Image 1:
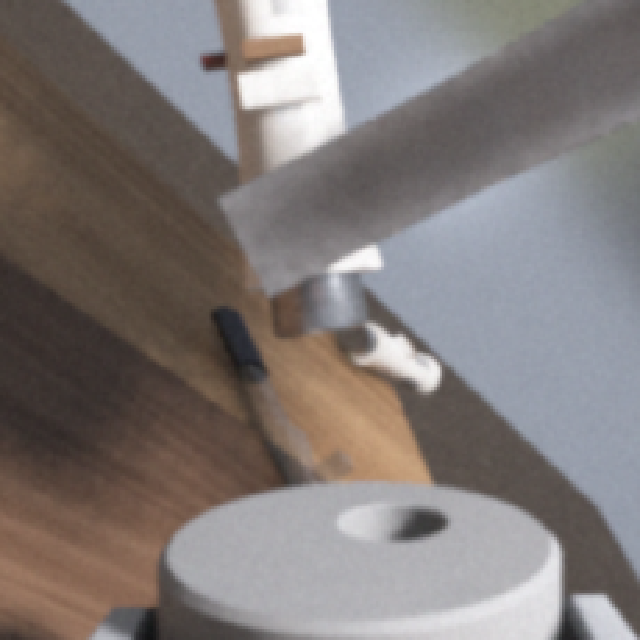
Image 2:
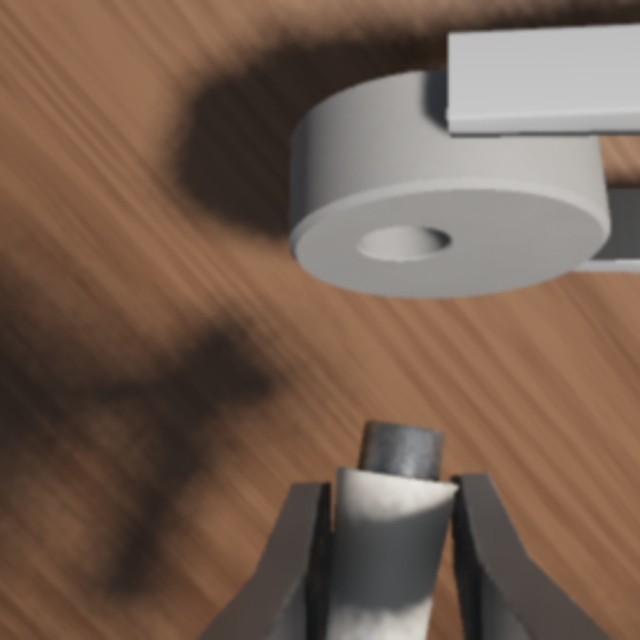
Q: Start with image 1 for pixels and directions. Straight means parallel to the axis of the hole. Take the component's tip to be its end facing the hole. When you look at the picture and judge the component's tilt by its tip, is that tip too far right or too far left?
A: The tip is too far right.
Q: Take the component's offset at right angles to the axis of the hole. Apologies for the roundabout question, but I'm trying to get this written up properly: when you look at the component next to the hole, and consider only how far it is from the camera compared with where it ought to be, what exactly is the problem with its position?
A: It's too far from the camera
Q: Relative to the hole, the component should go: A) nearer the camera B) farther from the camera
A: A
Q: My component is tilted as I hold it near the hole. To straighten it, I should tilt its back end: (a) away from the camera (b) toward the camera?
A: b
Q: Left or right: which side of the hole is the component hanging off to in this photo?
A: left
